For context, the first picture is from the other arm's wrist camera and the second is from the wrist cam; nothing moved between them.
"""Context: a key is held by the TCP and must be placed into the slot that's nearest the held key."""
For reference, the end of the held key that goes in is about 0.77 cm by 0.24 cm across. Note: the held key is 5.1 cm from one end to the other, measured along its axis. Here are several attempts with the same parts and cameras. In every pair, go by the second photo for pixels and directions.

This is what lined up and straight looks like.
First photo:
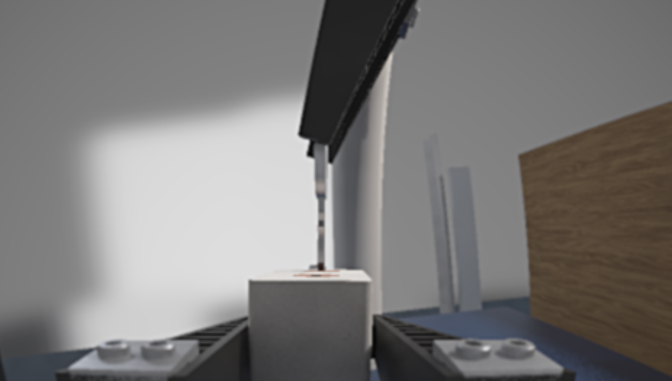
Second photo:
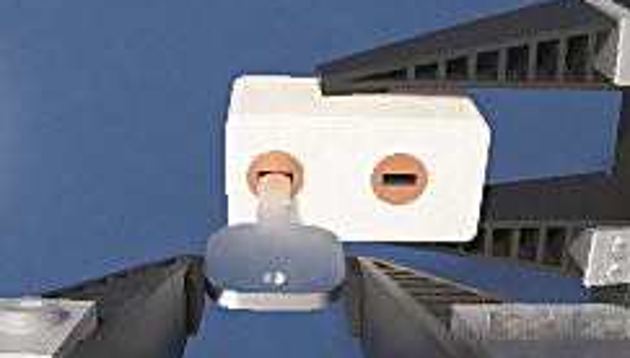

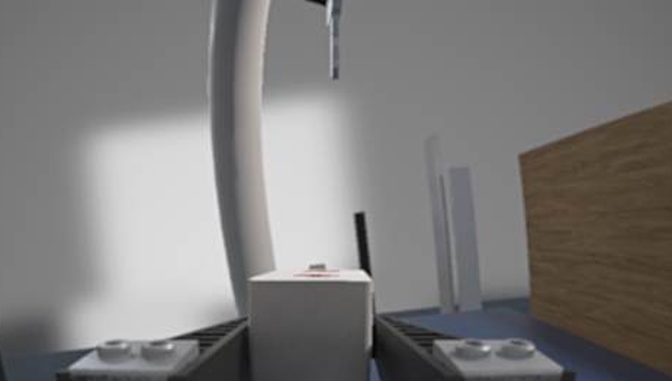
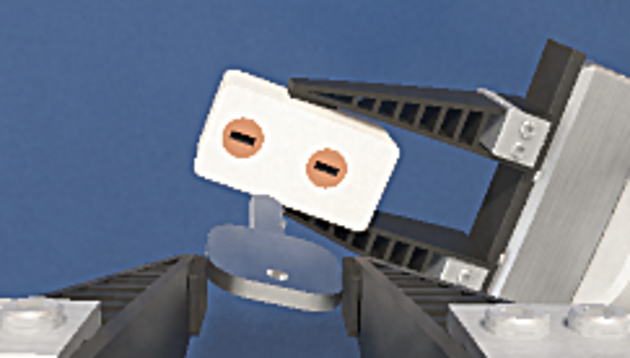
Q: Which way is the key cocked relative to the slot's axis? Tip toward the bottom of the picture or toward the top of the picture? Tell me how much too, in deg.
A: 0 degrees

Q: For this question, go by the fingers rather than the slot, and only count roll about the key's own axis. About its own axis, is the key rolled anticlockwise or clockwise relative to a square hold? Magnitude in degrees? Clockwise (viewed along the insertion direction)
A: Clockwise, 14 degrees

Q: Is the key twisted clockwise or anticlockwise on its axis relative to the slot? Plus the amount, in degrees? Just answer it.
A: Anticlockwise, 7 degrees
